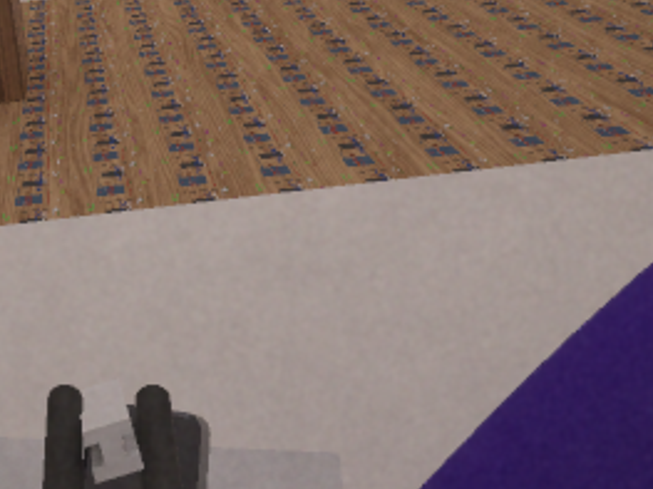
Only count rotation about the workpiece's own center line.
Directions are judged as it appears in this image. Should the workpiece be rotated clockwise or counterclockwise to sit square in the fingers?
Clockwise
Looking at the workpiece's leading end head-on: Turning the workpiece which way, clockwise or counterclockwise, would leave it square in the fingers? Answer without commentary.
Counterclockwise
